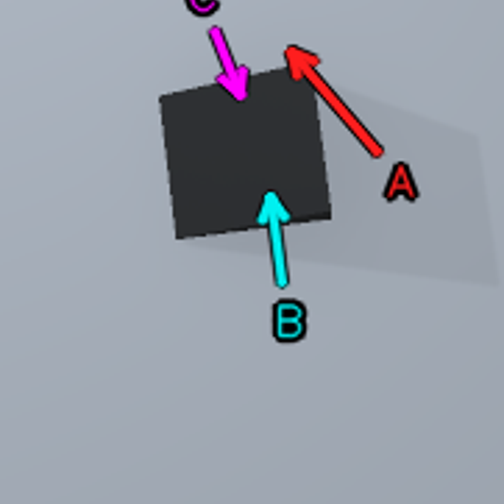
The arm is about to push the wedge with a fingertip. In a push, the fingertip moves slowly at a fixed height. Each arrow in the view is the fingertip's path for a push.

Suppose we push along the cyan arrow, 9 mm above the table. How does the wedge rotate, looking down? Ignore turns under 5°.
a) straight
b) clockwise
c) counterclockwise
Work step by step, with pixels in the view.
The push goes from [282, 283] to [270, 196].
In the view, it goes mostly up.
The center of mass is at [264, 151].
The push's line passes through the center of mass.
Pushing up, through the center of mass, slides it with almost no turn.
Answer: a
